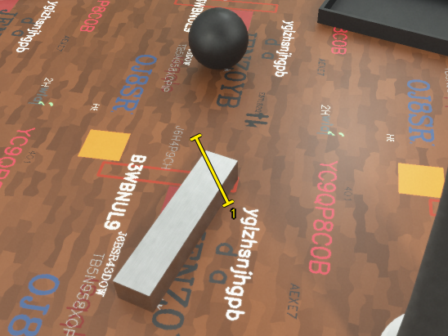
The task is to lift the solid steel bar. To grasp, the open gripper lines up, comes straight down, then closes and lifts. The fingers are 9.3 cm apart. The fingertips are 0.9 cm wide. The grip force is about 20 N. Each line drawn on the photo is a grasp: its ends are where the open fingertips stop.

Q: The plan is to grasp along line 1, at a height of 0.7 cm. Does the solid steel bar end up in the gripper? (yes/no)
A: no
